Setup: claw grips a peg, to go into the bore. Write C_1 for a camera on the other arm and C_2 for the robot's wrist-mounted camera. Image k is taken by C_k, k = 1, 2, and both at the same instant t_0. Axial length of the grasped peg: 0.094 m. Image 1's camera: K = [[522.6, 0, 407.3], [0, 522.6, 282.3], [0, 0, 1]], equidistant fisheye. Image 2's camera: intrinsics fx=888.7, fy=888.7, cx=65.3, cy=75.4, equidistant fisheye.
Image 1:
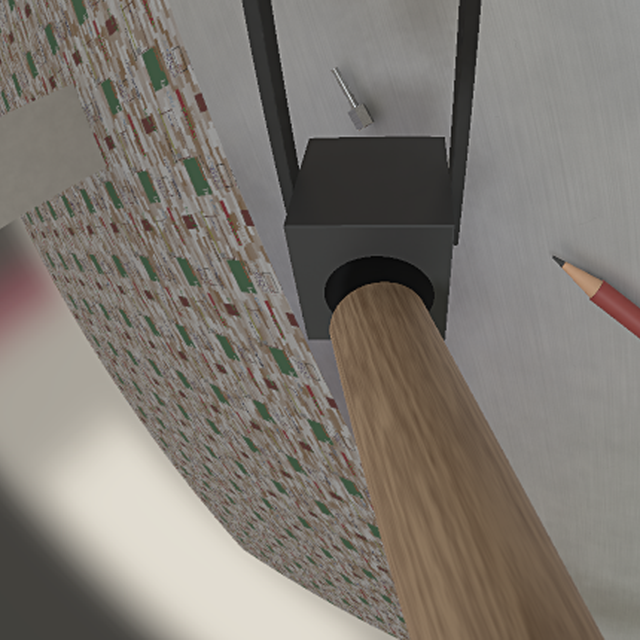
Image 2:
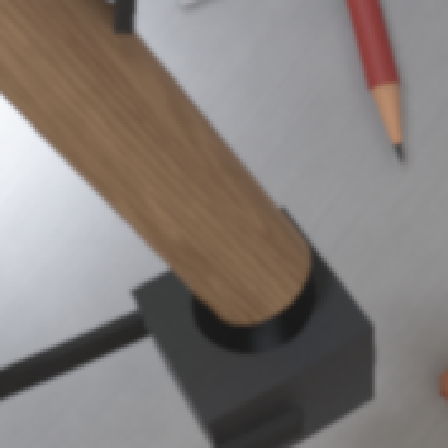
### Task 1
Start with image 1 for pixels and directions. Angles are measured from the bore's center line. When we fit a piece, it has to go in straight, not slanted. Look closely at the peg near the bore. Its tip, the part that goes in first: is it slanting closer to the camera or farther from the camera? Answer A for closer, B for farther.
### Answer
B

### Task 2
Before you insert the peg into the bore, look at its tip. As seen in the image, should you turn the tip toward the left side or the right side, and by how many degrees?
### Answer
The right side, 13.2 degrees

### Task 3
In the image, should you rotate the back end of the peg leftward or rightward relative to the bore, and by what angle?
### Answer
Leftward, 13.2°

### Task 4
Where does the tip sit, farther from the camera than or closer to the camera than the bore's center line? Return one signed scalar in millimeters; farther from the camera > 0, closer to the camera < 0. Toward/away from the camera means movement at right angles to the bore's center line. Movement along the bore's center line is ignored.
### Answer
+2.4

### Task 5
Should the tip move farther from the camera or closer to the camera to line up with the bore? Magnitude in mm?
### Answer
closer, 2.4 mm
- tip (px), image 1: (379, 325)
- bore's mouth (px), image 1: (379, 296)
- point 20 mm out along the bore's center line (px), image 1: (376, 358)
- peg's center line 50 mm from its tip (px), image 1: (435, 472)
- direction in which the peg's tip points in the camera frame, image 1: [-0.25, -0.47, 0.84]
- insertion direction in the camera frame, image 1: [0.00, -0.71, 0.70]
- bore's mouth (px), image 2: (253, 297)
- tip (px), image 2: (258, 274)
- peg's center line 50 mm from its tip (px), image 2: (134, 135)
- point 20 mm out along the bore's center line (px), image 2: (242, 251)
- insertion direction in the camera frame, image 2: [0.29, 0.68, 0.68]
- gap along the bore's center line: 7.9 mm
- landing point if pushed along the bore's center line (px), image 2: (262, 291)
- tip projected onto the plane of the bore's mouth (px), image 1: (380, 303)
